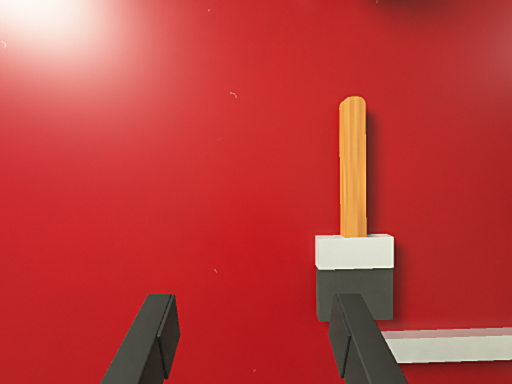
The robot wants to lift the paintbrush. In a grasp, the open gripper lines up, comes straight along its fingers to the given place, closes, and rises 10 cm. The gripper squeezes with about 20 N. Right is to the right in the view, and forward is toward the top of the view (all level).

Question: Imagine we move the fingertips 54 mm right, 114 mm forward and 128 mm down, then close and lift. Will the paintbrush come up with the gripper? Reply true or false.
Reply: false

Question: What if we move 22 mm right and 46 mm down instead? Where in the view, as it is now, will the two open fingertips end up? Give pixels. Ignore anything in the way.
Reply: (238, 276) and (348, 276)

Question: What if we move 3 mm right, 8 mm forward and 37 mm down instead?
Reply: (201, 268) and (318, 267)

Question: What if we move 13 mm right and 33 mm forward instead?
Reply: (208, 236) and (363, 236)

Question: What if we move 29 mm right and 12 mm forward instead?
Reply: (248, 285) and (400, 285)

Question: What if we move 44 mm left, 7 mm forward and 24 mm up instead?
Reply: (24, 327) and (216, 326)

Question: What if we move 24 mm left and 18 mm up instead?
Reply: (96, 339) and (277, 339)

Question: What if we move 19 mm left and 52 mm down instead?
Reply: (169, 273) and (275, 273)
